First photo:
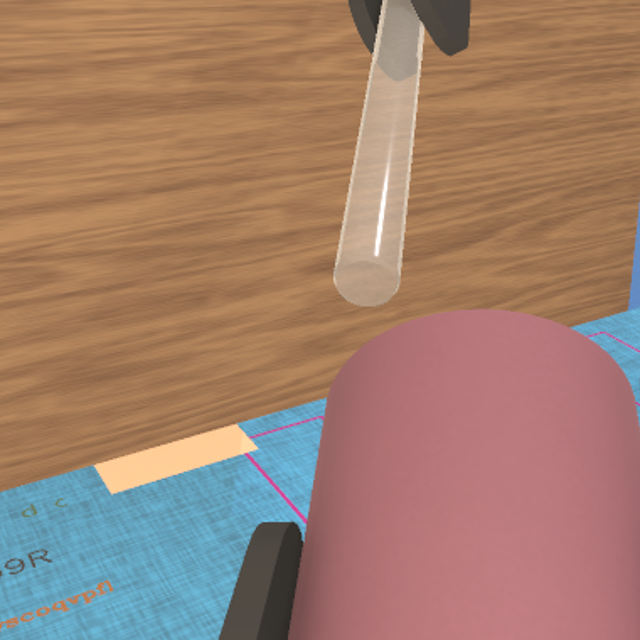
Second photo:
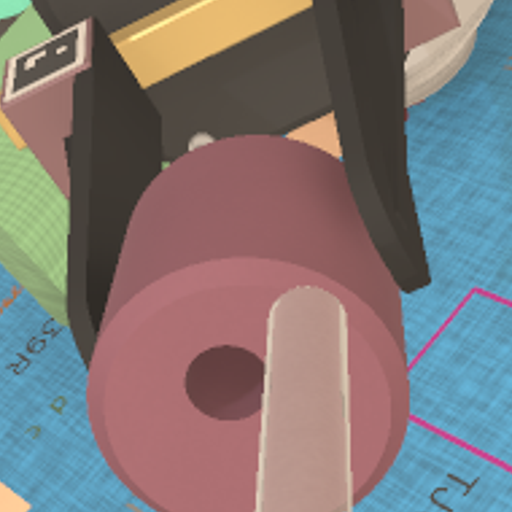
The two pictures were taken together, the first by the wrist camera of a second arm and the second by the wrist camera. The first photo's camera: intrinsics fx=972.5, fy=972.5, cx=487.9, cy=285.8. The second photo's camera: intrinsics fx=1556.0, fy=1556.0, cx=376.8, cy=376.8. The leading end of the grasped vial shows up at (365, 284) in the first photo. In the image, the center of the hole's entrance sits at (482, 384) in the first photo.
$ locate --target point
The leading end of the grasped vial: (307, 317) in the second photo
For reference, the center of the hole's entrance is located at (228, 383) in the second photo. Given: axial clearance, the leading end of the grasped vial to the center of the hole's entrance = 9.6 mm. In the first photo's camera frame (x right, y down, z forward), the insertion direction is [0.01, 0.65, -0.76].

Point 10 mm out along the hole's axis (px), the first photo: (481, 328)
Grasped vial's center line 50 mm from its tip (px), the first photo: (393, 85)
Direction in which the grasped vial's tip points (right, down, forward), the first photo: [0.01, 0.65, -0.76]
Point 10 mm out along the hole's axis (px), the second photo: (223, 428)
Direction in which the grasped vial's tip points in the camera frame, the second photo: [-0.03, -0.48, 0.87]
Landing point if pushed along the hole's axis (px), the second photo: (308, 278)
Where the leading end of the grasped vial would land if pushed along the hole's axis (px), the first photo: (358, 338)
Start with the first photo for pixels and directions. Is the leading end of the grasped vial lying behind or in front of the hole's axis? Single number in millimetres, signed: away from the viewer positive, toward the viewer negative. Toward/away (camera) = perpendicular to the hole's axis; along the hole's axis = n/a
-6.4
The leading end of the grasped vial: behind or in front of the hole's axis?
In front
